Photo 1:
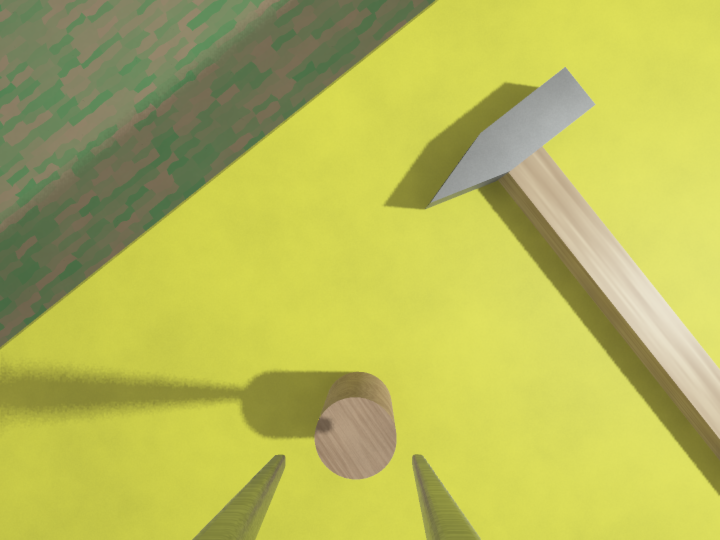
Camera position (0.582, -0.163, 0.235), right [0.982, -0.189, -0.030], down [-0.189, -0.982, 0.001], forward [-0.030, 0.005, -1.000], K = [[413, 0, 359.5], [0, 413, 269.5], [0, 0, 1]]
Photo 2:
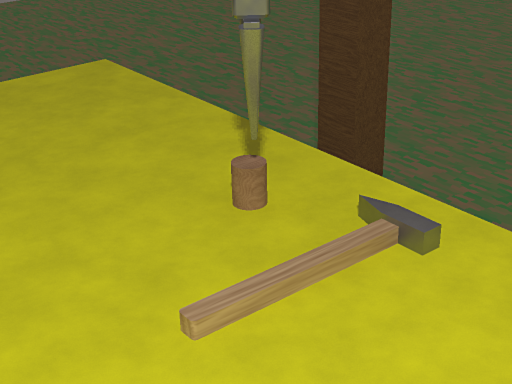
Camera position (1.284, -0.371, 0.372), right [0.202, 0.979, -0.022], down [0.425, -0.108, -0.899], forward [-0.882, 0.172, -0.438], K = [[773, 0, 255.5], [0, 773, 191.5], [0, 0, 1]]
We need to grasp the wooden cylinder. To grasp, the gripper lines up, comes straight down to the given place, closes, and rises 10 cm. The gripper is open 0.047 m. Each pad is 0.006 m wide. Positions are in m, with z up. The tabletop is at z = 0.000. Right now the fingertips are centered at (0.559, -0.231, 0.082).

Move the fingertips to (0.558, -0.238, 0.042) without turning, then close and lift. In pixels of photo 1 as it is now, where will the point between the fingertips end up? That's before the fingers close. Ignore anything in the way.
(354, 437)

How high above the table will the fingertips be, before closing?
0.042 m

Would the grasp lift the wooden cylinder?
Yes.
